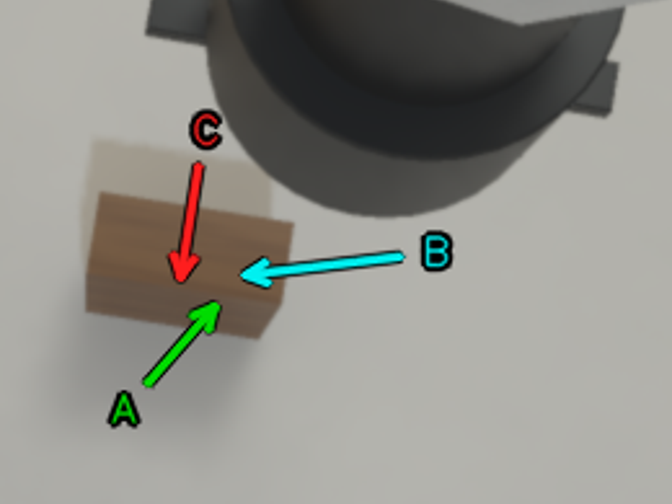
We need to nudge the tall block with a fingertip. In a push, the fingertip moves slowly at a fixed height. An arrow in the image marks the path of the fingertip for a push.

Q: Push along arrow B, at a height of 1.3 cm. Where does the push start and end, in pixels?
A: From [399, 256] to [246, 275]

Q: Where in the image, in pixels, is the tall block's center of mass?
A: [183, 270]

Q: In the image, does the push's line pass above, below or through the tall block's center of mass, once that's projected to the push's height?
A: Through it

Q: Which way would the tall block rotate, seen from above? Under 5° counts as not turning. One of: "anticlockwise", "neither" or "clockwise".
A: neither
